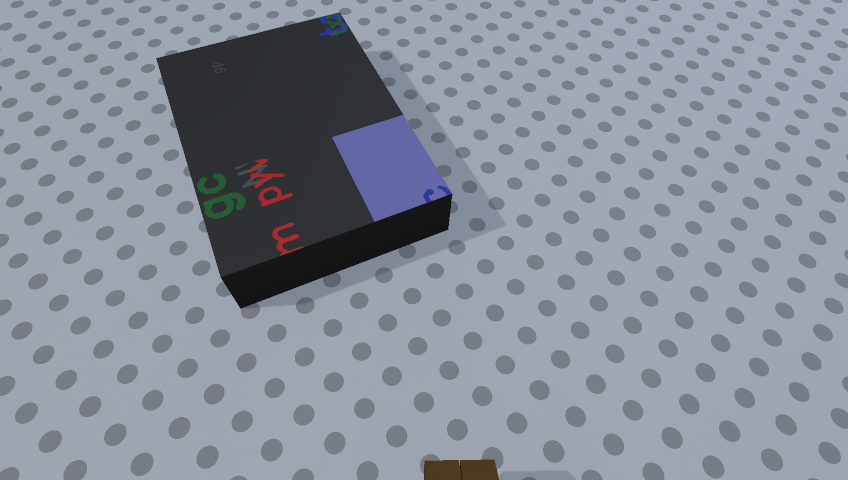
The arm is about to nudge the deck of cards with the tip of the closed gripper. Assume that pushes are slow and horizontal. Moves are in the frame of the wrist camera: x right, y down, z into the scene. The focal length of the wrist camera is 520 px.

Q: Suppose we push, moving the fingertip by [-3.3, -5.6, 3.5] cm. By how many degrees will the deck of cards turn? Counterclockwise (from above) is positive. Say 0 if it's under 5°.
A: 0
